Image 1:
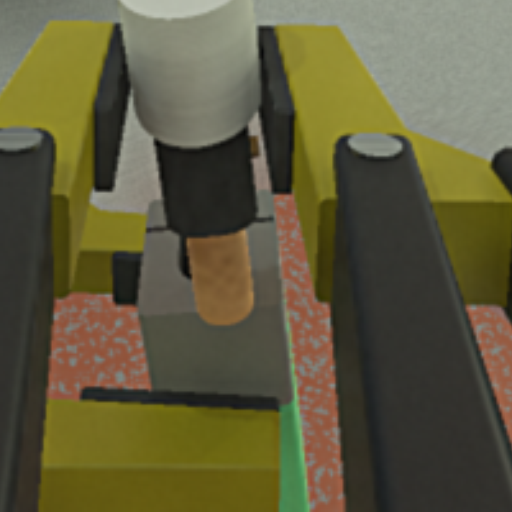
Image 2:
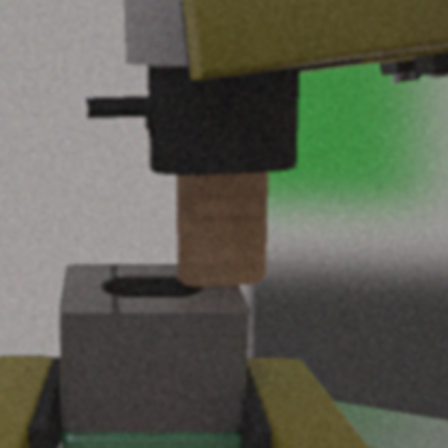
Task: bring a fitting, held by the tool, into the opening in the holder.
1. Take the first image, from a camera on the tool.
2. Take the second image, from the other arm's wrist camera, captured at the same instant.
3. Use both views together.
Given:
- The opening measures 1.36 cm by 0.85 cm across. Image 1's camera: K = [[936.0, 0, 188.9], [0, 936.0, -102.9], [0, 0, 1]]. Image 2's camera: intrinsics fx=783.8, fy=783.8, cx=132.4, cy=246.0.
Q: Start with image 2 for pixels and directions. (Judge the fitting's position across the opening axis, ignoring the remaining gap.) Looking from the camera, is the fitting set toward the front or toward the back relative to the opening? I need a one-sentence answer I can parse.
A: It is set toward the back.

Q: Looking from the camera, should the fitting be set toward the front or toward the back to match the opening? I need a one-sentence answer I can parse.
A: It should be set toward the front.

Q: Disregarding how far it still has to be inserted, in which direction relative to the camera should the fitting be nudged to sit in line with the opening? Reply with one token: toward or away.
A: toward

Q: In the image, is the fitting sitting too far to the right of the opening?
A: Yes

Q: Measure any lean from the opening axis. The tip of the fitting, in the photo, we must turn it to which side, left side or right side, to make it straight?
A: left

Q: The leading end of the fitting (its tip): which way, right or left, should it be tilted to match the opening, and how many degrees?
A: Left, 2°
